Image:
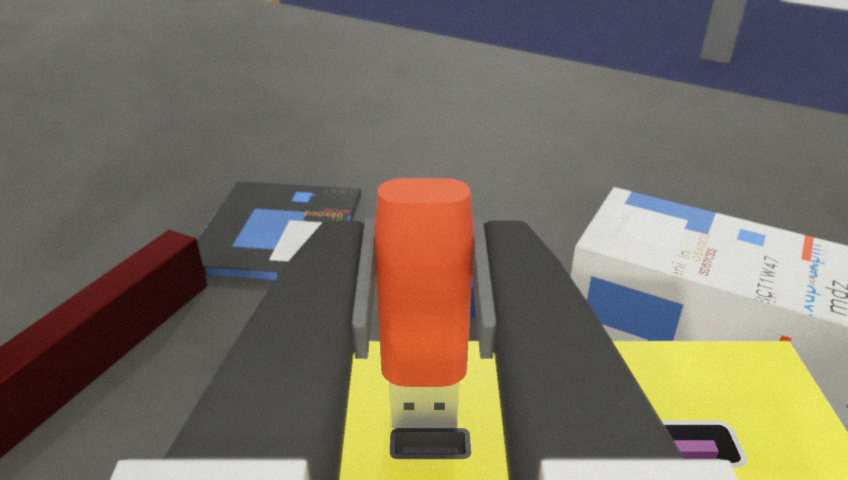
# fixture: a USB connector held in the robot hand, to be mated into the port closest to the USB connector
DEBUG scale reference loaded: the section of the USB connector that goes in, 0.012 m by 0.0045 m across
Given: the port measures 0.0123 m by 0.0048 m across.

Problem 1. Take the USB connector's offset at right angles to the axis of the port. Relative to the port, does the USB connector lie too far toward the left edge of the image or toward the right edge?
It lies too far toward the left edge.
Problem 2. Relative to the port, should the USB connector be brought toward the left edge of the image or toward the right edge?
It should be brought toward the right edge.
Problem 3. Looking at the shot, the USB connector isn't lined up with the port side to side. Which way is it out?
Left
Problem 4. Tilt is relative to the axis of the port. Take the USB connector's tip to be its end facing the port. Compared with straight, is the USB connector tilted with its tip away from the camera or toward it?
It's tilted with its tip toward the camera.
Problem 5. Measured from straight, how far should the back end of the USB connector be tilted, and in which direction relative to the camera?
2.3°, toward the camera
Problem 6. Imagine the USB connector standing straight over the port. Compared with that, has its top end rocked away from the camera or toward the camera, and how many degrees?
Away from the camera, 2.3 degrees.
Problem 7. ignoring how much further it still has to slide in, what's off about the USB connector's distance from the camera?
it's too far
